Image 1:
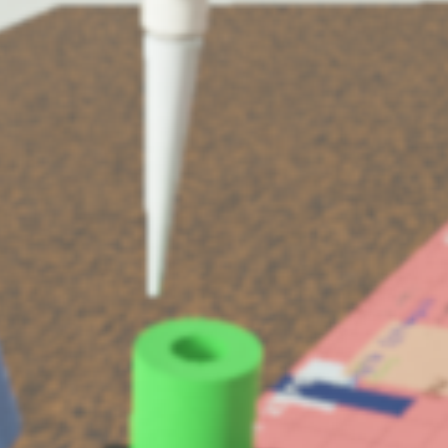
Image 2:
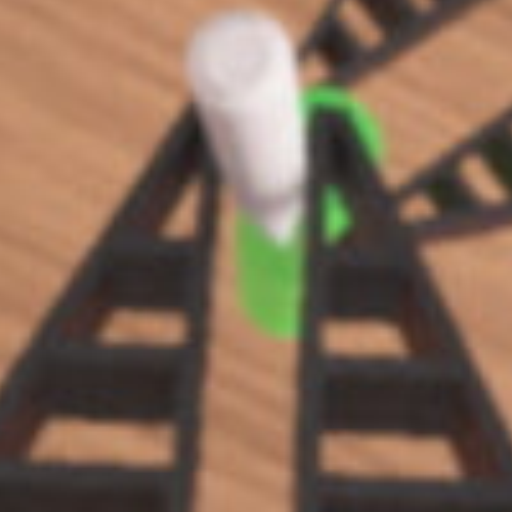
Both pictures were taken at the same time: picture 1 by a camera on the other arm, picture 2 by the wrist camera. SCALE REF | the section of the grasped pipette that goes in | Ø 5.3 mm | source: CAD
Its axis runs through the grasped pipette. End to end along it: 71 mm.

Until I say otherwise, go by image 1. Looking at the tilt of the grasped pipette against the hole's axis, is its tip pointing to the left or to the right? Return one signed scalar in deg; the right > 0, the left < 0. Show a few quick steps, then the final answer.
Tip at (154, 293)
20 mm back along its center line: (168, 106)
If it were straight, that would be at (160, 108)
The difference has a component of 8.5 px to the right
At about 10.32 px/mm, that's 8.5 / 10.32 = 0.8 mm
Its tail end leans asin(0.8 / 20) = 2° that way, so its tip points to the left
Final answer: -2

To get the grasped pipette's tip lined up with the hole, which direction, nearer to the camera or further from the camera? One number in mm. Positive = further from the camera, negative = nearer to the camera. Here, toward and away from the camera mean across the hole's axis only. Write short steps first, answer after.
Tip at (154, 293), hole at (198, 348)
Gap along the axis ≈ 1.8 mm
Pushed straight in, it lands at (154, 308)
Its miss has a component of 38.2 px further from the camera
Scale that way ≈ 4.55 px/mm
Offset = 38.2 / 4.55 = 8.4 mm
Final answer: -8.4

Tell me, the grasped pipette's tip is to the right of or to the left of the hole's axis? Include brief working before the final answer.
Tip at (154, 293), hole at (198, 348)
Gap along the axis ≈ 1.8 mm
Pushed straight in, it lands at (154, 308)
Its miss has a component of 46.2 px to the left
Scale that way ≈ 9.81 px/mm
Offset = 46.2 / 9.81 = 4.7 mm
Final answer: left
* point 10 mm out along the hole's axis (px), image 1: (203, 256)
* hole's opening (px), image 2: (318, 151)
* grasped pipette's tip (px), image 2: (281, 239)
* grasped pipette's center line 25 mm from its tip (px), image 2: (271, 195)
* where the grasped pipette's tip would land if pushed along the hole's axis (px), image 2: (281, 241)
